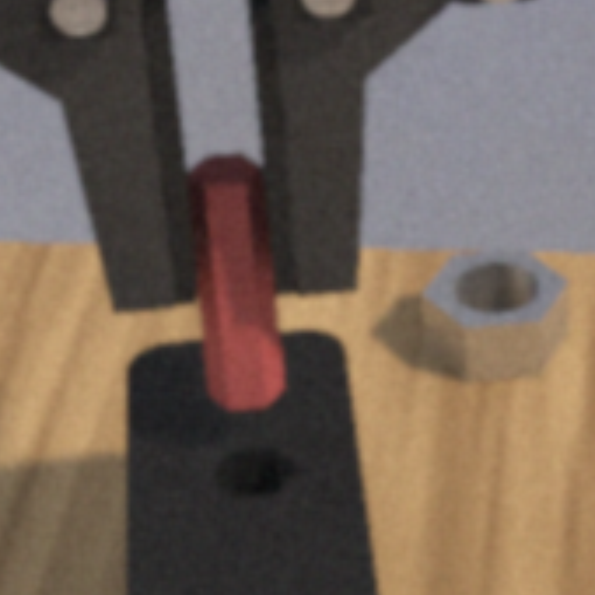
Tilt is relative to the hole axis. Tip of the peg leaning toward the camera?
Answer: Yes

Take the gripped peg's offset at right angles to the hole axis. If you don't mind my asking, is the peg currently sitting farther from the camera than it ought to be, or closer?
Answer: farther
